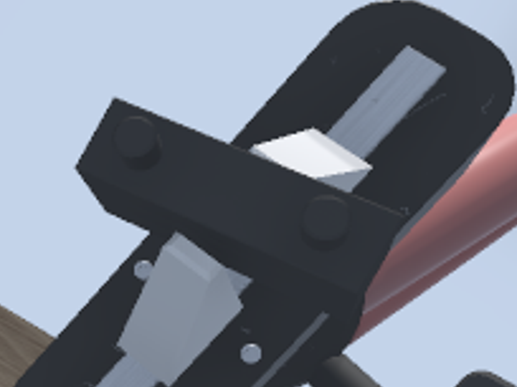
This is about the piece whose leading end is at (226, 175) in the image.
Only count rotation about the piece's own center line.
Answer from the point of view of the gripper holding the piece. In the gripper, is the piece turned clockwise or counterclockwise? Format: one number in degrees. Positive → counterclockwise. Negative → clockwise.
-12
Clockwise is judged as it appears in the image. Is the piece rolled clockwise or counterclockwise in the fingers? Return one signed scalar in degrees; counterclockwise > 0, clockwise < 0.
12
